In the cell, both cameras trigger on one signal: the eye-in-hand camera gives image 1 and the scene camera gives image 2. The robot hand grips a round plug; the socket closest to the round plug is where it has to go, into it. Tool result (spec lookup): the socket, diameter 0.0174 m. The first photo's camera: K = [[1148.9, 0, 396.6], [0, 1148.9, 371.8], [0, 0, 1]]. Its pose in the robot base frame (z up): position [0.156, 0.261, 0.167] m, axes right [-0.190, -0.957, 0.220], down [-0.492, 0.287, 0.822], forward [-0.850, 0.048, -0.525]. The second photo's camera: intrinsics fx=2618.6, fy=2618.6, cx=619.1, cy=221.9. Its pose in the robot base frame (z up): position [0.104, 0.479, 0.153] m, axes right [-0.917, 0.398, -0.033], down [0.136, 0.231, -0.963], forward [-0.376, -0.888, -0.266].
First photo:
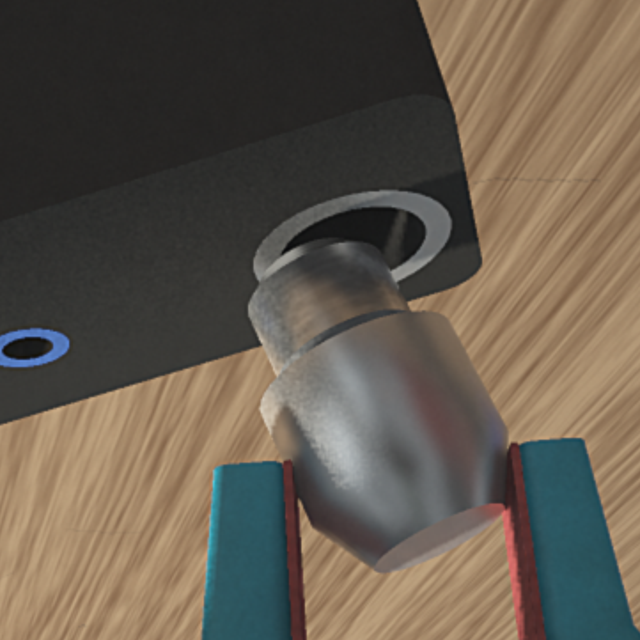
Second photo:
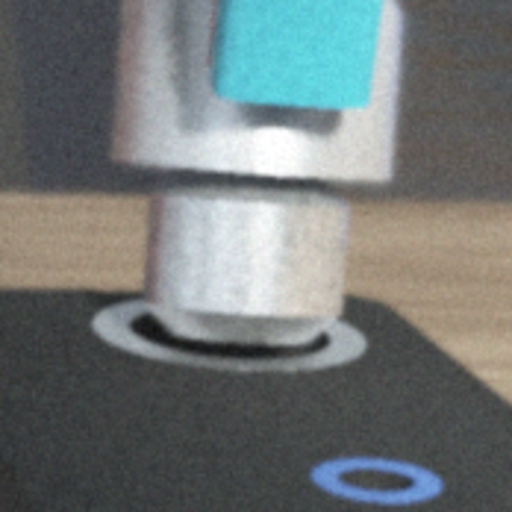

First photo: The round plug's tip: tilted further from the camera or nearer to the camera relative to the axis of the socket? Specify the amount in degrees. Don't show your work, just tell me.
Nearer, 1°
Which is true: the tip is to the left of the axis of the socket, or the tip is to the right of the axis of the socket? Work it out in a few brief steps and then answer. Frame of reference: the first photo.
Tip at (307, 268), socket at (353, 248)
Gap along the axis ≈ 1.2 mm
Pushed straight in, it lands at (305, 259)
Its miss has a component of 49.4 px to the left
Scale that way ≈ 8.69 px/mm
Offset = 49.4 / 8.69 = 5.7 mm
Answer: Left
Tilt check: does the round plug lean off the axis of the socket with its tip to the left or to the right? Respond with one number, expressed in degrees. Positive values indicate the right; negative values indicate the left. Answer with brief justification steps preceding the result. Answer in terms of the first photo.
Tip at (307, 268)
30 mm back along its center line: (419, 498)
If it were straight, that would be at (370, 514)
The difference has a component of 52.3 px to the right
At about 9.52 px/mm, that's 52.3 / 9.52 = 5.5 mm
Its rear end leans asin(5.5 / 30) = 11° that way, so its tip points to the left
Answer: -11
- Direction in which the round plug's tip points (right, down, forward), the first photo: [-0.42, -0.84, 0.35]
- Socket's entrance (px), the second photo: (230, 332)
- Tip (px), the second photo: (240, 336)
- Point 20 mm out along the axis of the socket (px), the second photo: (250, 105)
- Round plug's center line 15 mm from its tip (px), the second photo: (253, 158)
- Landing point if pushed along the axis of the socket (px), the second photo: (238, 350)
